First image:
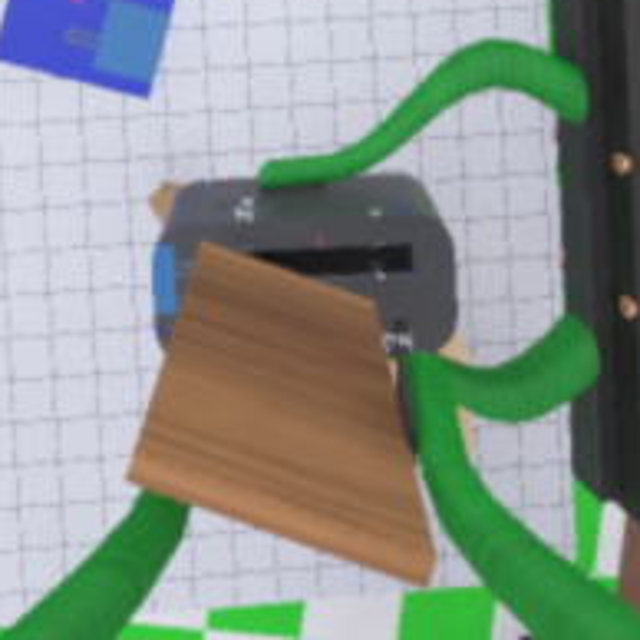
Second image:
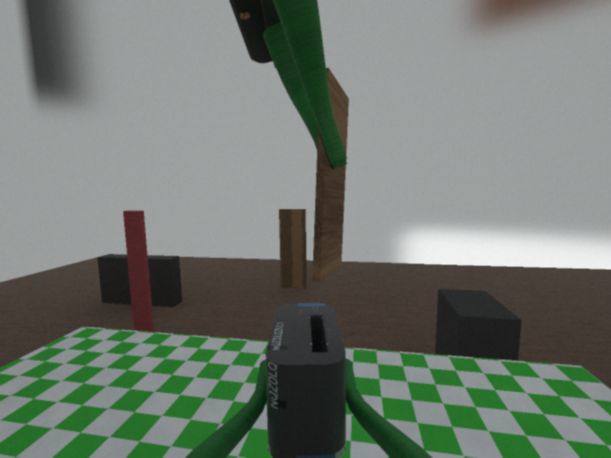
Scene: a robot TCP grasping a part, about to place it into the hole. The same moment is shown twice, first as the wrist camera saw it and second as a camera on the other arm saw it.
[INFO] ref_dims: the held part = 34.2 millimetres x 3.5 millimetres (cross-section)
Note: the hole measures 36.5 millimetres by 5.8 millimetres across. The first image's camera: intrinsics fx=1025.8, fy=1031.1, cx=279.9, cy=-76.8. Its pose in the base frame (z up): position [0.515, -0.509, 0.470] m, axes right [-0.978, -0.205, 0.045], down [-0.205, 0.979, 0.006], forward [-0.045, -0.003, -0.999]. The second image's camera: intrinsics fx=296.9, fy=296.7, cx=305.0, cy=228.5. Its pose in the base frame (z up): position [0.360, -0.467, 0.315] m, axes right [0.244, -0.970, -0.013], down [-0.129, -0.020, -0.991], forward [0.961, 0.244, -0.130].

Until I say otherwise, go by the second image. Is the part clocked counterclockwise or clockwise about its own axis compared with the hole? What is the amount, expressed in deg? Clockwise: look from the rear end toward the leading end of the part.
clockwise, 22°
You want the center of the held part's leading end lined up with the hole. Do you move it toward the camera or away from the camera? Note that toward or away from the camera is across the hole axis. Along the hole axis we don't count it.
toward
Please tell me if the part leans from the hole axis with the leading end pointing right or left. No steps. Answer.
left
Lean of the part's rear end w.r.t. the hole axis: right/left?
right
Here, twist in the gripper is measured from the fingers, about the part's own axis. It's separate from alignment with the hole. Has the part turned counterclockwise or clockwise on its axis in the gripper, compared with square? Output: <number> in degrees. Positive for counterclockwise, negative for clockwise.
-22
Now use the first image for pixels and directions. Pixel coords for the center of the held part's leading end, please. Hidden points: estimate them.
x=284, y=279
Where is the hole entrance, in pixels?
x=327, y=263
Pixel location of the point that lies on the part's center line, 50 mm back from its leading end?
x=282, y=389
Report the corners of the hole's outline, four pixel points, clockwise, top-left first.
x=240, y=253, x=412, y=245, x=413, y=273, x=241, y=280
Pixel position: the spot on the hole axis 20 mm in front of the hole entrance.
x=331, y=298
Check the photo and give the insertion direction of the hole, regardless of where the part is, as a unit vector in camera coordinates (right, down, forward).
[0.00, -0.01, 1.00]
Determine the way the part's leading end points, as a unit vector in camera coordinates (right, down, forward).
[0.01, 0.04, 1.00]
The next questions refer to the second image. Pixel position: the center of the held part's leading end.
x=328, y=272
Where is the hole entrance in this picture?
x=317, y=331
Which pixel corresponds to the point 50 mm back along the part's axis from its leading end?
x=333, y=162
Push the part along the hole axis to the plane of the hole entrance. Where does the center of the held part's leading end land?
x=328, y=322
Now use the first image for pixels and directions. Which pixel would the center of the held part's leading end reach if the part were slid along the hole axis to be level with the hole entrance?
x=284, y=239
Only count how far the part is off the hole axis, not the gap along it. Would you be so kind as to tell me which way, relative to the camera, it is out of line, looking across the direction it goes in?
Toward the camera
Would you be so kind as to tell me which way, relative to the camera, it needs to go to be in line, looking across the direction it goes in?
Away from the camera
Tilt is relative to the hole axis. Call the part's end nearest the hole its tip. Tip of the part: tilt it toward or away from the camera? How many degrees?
Toward, 3°
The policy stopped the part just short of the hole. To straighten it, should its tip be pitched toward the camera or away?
Its tip should be pitched toward the camera.
